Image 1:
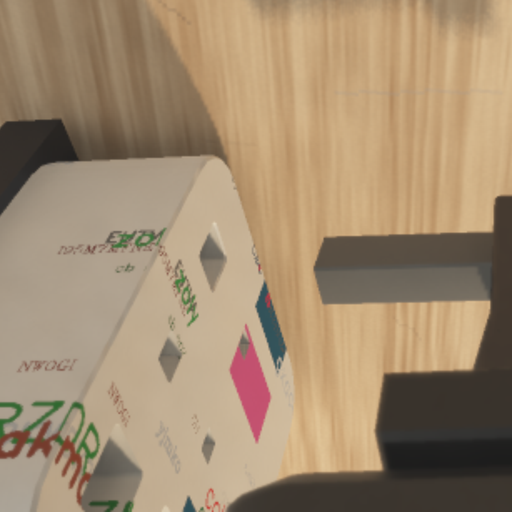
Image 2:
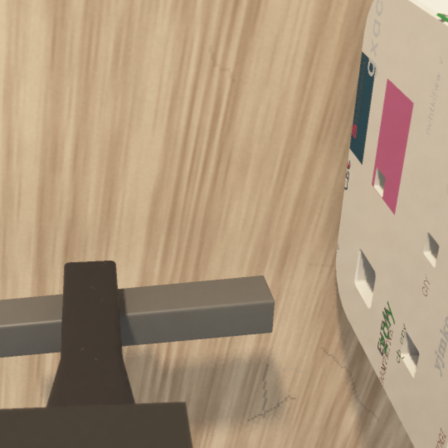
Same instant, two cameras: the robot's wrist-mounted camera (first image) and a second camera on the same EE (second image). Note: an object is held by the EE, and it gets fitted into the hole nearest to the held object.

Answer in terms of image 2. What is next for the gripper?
Move the object 3.5 mm toward the top of the picture and 3.4 mm away from the viewer. Then slide it straight in.
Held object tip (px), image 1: (323, 270)
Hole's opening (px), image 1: (213, 257)
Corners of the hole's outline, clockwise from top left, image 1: (214, 222), (227, 258), (212, 292), (199, 255)
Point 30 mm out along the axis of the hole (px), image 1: (393, 250)
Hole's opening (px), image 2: (364, 278)
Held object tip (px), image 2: (267, 303)
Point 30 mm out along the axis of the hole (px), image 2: (206, 289)
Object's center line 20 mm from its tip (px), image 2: (160, 313)
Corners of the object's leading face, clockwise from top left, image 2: (263, 273), (275, 301), (272, 334), (261, 306)
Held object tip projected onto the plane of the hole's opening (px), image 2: (373, 296)
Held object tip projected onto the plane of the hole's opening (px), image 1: (203, 274)
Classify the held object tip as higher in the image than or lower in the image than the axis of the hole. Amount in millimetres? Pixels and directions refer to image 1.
Lower, 2.8 mm
